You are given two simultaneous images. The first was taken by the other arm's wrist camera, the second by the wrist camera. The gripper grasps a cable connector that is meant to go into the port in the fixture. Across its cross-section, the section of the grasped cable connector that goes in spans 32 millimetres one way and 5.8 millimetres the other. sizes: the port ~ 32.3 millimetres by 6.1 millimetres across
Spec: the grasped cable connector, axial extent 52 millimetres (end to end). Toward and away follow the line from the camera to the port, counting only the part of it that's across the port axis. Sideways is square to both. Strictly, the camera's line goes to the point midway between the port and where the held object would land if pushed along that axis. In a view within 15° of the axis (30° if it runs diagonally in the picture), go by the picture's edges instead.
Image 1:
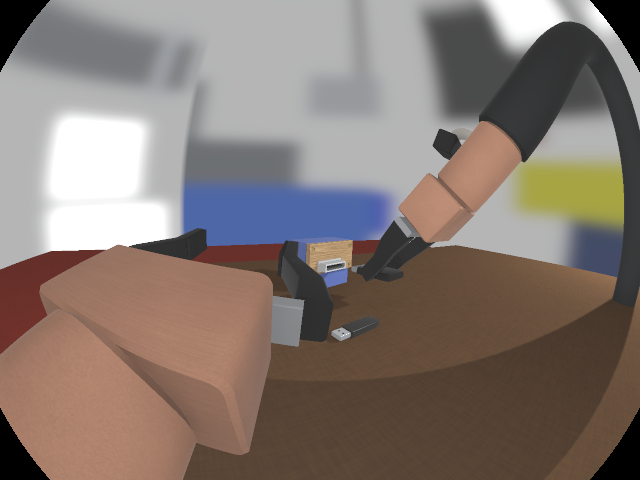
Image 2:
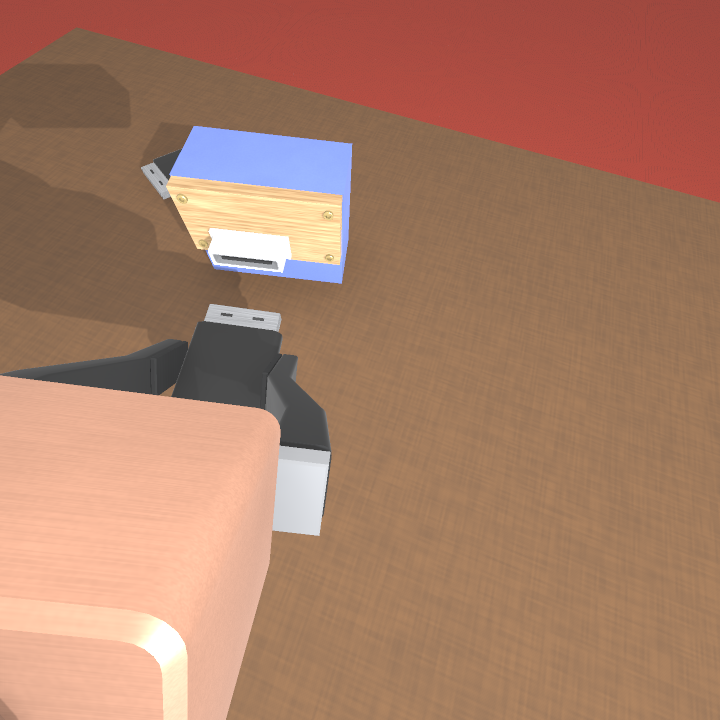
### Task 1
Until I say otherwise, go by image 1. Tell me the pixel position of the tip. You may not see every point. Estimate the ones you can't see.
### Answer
(359, 267)
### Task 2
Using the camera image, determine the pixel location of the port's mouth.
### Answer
(336, 266)
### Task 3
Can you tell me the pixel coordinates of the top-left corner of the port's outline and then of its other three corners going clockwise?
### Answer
(326, 266), (344, 262), (344, 267), (326, 270)
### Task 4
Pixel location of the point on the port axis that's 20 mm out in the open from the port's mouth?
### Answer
(347, 269)
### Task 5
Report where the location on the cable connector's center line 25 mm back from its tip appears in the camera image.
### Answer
(376, 271)
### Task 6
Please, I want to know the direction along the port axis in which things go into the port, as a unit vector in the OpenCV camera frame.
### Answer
[-0.66, -0.12, 0.74]
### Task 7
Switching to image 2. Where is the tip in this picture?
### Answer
(246, 311)
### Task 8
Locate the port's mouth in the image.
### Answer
(246, 262)
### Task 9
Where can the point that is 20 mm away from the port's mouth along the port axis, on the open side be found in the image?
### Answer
(236, 293)
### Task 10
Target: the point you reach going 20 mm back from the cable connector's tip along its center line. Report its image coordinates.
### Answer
(235, 350)
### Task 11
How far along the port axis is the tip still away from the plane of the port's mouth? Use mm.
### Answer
32.0 mm
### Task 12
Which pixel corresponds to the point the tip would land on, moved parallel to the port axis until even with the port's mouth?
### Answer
(261, 258)
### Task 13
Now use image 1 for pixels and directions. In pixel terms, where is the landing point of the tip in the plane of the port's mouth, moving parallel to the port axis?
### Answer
(340, 262)
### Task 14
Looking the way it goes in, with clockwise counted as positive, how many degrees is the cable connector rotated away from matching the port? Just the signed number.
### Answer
+2
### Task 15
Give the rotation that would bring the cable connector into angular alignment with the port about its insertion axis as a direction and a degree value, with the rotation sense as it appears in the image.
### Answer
anticlockwise 2 deg
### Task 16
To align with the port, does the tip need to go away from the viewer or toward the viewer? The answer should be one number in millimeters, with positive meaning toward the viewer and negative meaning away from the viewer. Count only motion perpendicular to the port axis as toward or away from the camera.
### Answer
7.0
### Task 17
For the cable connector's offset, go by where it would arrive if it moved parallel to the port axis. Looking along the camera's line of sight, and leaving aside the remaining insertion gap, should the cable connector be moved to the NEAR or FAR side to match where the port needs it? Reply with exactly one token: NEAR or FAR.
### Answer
NEAR
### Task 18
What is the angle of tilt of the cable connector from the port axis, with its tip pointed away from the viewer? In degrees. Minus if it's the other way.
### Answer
0
